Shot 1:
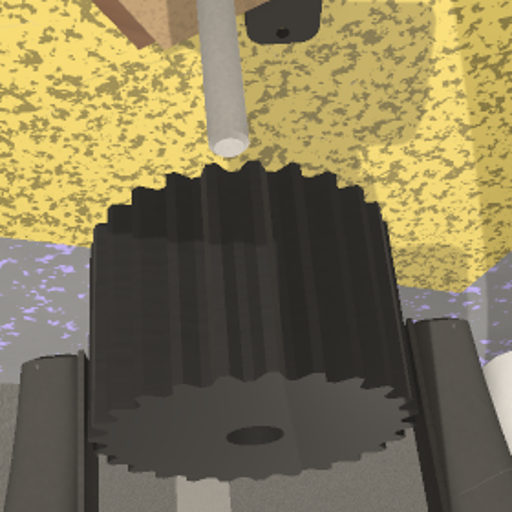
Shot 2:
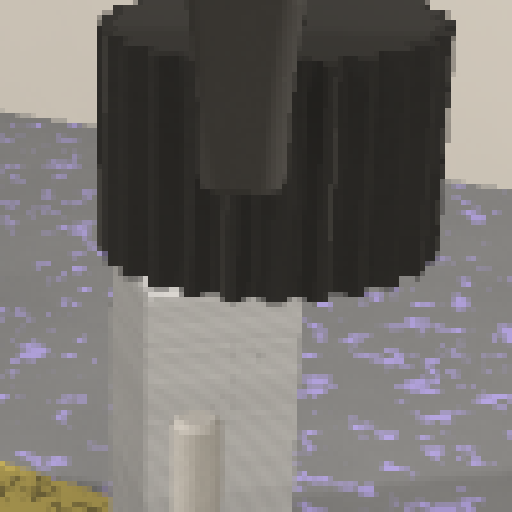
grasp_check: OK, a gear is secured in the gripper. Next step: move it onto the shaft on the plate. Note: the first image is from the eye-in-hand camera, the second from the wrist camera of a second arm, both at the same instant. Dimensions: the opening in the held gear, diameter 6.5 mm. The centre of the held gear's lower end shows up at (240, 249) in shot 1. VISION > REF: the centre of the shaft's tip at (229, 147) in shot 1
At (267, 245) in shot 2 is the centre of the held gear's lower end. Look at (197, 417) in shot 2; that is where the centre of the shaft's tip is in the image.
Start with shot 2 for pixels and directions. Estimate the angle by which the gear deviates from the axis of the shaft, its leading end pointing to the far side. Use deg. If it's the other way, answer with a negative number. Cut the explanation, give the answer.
-1
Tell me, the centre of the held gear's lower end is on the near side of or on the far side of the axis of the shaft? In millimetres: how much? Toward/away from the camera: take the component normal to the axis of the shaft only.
1.2 mm to the near side
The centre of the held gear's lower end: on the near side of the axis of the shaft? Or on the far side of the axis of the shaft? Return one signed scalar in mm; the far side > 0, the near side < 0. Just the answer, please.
-1.2
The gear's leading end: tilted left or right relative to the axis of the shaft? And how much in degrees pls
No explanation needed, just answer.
0°
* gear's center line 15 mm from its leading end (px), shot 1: (249, 361)
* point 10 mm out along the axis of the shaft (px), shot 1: (235, 207)
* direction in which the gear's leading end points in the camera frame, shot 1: [-0.08, -0.89, 0.44]
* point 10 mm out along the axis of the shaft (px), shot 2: (200, 334)
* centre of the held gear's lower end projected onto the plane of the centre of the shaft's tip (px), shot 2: (260, 423)
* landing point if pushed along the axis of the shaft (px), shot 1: (227, 115)
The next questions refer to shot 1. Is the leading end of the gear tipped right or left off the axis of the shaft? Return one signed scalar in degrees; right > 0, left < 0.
+1
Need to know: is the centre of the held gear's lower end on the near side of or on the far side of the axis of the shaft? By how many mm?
7.0 mm to the near side
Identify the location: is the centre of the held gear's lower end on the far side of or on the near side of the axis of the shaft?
near side
